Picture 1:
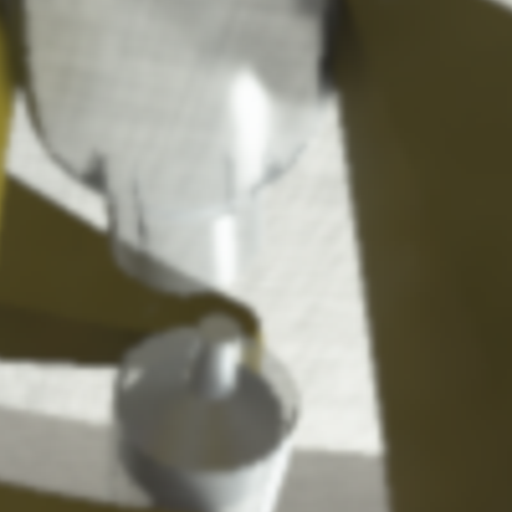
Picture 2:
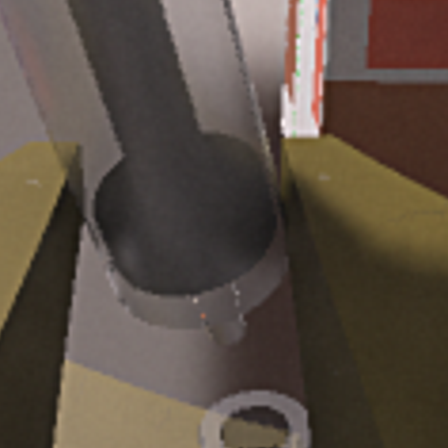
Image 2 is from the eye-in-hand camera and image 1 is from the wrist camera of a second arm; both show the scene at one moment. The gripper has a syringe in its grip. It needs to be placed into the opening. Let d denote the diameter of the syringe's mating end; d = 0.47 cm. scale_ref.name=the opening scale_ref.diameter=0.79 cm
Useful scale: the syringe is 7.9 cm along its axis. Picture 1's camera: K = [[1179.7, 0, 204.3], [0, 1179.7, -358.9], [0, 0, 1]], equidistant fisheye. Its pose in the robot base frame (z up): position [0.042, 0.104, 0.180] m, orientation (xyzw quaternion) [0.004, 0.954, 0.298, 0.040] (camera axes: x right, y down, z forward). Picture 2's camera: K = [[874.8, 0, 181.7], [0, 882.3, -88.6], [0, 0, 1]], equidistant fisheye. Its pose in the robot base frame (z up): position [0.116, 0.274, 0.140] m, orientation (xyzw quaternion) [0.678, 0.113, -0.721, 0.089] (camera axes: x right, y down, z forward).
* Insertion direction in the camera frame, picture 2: [0.10, 0.96, 0.27]
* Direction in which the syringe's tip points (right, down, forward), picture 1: [0.10, -0.94, -0.33]
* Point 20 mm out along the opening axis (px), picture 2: (243, 304)
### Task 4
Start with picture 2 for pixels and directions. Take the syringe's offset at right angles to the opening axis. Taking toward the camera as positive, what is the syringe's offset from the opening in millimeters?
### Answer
-2.8 mm
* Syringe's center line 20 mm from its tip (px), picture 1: (198, 440)
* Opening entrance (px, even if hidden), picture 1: (186, 229)
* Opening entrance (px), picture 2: (255, 430)
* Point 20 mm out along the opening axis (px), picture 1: (193, 341)
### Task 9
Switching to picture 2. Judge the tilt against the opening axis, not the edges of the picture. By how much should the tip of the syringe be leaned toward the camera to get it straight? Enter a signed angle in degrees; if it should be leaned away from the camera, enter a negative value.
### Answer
6°
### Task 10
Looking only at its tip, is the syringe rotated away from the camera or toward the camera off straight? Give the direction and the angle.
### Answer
Away from the camera, 6°
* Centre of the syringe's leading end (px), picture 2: (227, 331)
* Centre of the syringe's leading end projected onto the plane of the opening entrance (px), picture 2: (236, 414)
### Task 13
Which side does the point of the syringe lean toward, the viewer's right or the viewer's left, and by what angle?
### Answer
The viewer's right, 9°
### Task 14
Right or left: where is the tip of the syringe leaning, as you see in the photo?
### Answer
right
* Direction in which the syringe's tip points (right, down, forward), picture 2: [0.25, 0.90, 0.36]
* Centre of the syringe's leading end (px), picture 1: (219, 330)
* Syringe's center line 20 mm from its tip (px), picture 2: (180, 196)
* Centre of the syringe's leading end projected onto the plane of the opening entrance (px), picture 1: (217, 251)
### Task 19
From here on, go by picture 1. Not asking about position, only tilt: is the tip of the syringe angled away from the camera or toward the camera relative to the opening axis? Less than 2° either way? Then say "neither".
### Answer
Away
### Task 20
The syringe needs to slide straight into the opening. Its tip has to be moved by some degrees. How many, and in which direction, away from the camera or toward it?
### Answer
7 degrees, toward the camera.
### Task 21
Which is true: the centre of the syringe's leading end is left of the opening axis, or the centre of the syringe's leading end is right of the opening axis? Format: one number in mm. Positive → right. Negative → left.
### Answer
2.4
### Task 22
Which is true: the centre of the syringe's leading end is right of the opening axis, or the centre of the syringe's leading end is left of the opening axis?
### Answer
Right
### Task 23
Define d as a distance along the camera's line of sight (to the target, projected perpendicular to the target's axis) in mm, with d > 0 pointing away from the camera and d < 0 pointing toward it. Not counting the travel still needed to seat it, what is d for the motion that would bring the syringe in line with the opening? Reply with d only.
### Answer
2.4
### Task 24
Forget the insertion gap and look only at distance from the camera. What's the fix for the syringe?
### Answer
Move it away from the camera.
